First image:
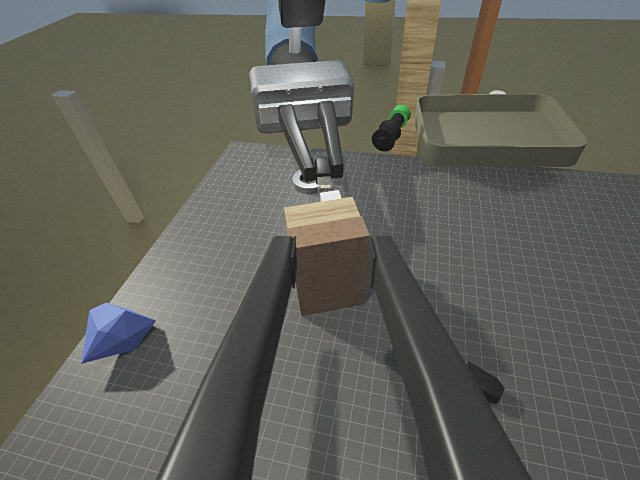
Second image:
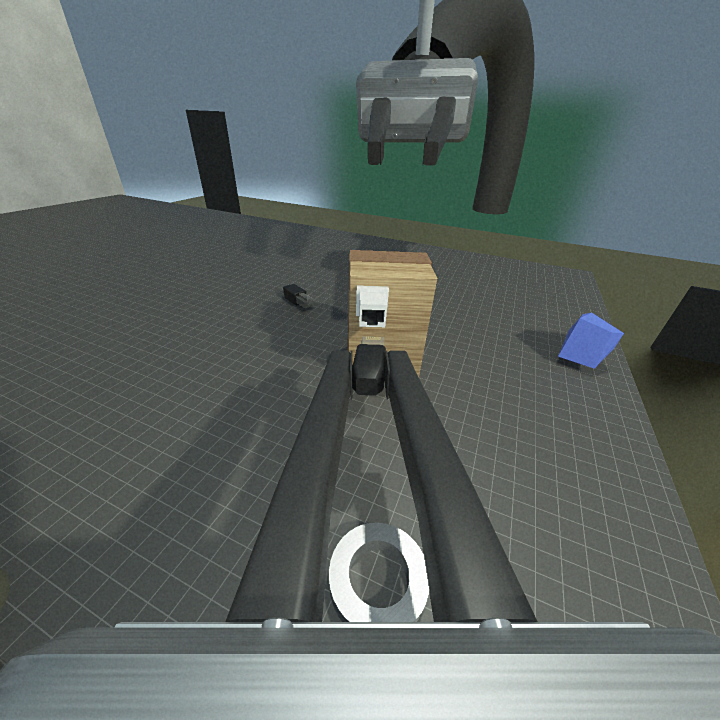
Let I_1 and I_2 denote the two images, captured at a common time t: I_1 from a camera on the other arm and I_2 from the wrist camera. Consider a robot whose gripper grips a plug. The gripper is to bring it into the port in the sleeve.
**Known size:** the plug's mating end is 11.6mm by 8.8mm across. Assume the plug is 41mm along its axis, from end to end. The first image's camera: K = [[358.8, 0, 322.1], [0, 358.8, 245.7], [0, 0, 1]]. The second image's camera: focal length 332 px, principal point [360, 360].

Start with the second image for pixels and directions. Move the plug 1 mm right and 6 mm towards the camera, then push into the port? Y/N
No. Tilt the plug's back end 6° right and 6° away from the camera, pivoting on its tip. Twist it 3° clockwise, as seen from its back end. Then make that move, and slide it straight in.
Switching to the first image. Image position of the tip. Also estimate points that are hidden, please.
[325, 191]
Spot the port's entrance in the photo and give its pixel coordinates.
[329, 198]
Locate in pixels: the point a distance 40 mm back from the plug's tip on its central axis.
[321, 161]
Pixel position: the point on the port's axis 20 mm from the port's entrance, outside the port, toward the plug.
[324, 184]
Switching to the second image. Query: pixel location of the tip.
[373, 342]
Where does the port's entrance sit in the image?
[373, 315]
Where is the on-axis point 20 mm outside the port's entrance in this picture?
[374, 334]
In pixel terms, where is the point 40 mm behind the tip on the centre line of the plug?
[367, 385]
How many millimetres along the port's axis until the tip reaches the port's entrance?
18 mm
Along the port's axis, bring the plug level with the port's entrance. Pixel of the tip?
[372, 324]
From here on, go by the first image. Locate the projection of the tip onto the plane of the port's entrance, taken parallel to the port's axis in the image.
[329, 204]
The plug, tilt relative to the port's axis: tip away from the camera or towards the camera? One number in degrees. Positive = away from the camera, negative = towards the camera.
4
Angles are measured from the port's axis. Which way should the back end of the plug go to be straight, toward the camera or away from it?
Away from the camera, by 4°.
